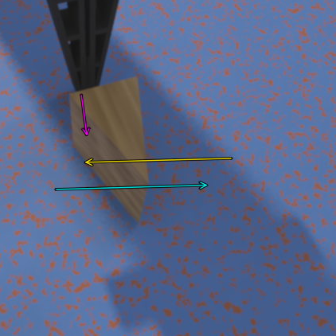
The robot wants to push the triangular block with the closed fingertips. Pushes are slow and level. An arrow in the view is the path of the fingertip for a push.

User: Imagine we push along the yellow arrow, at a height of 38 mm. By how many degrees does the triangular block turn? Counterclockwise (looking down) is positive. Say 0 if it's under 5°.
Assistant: -58
